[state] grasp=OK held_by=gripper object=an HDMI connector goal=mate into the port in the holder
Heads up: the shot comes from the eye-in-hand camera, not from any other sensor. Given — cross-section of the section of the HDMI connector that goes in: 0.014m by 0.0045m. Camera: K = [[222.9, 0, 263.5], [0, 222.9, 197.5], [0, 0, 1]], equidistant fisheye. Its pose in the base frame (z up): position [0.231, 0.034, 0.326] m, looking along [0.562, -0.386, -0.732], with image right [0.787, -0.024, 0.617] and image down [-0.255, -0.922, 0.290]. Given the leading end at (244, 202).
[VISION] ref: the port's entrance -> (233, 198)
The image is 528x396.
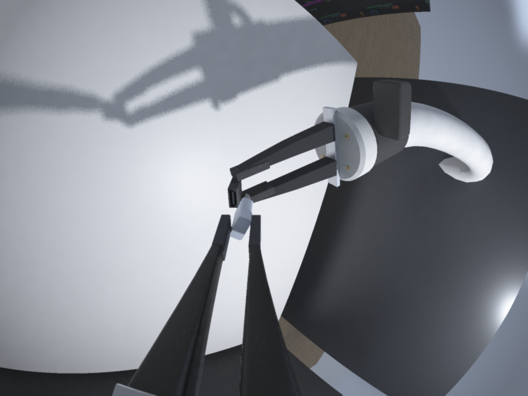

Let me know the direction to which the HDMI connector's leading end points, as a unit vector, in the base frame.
[0.62, 0.05, -0.79]

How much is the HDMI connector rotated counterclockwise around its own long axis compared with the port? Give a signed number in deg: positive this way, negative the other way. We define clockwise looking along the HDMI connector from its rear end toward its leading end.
-26

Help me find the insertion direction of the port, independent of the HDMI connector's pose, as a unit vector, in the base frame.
[0.64, 0.09, -0.76]

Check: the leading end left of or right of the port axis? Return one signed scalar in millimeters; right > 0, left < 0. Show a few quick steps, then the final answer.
Leading end at (244, 202), port at (233, 198)
Gap along the axis ≈ 6.9 mm
Pushed straight in, it lands at (245, 197)
Its miss has a component of 12.1 px right
Scale that way ≈ 1.31 px/mm
Offset = 12.1 / 1.31 = 9.2 mm
Final answer: 9.2

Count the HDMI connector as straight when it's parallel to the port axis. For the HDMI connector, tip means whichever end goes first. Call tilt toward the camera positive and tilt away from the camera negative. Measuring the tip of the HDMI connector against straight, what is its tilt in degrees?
-3°

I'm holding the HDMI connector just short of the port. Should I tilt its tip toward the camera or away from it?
Toward the camera.

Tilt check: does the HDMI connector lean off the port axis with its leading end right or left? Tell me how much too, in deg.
left, 1°

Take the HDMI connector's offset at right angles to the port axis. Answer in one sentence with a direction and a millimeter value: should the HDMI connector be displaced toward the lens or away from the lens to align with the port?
It should be displaced 3.6 mm away from the lens.

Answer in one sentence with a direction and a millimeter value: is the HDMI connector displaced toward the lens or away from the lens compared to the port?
It is displaced 3.6 mm toward the lens.
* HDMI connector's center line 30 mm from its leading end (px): (241, 224)
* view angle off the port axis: 30°
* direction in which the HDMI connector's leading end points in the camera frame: [0.00, -0.43, 0.90]
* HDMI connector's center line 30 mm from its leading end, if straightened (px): (239, 225)
